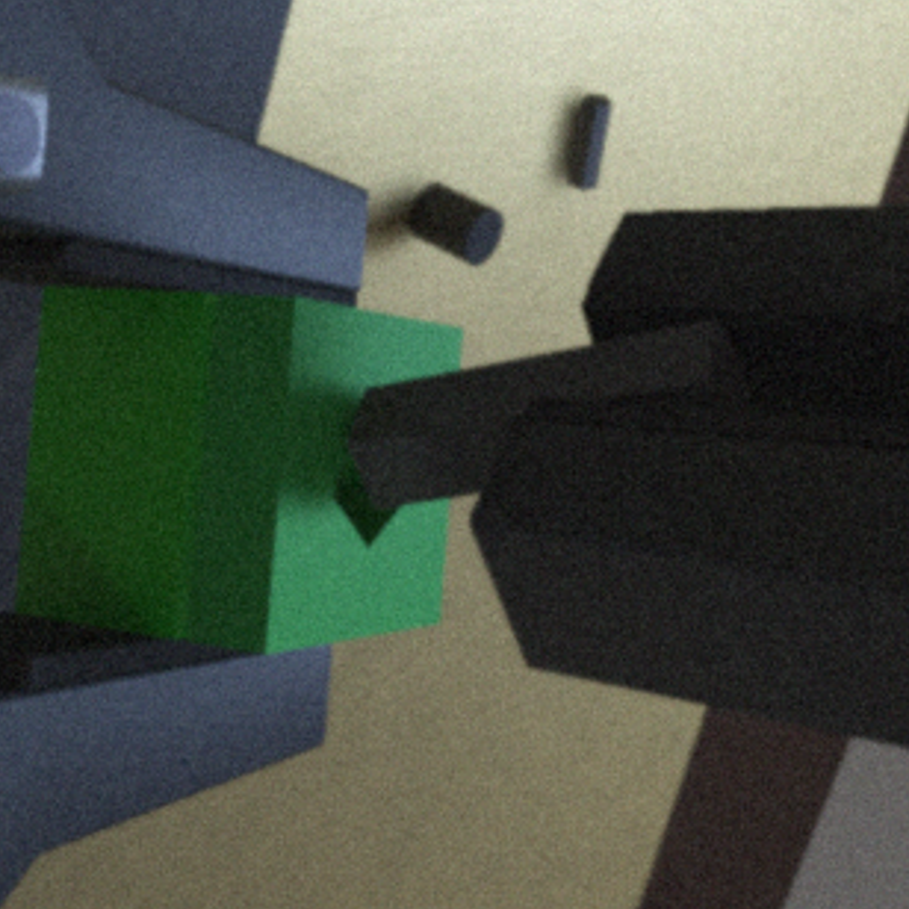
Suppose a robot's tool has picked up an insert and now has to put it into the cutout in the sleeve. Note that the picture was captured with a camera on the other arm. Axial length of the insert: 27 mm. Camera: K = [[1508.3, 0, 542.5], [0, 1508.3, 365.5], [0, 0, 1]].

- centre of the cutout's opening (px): x=374, y=475
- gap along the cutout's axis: 1.6 mm
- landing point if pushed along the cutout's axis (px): x=362, y=448
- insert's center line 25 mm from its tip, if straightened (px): x=703, y=479
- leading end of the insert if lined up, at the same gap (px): x=393, y=477
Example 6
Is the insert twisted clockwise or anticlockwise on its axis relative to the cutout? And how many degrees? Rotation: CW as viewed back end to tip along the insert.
clockwise, 21°
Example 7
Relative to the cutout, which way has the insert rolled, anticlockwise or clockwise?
clockwise
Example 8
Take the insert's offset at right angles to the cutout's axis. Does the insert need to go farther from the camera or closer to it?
Farther from the camera, by 2.1 mm.
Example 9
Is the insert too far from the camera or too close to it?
Too close to the camera, by 2.1 mm.
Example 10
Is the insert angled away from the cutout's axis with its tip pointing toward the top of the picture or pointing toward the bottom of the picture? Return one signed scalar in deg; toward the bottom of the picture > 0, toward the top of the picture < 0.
13
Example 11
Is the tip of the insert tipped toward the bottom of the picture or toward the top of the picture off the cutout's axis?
down
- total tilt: 13°
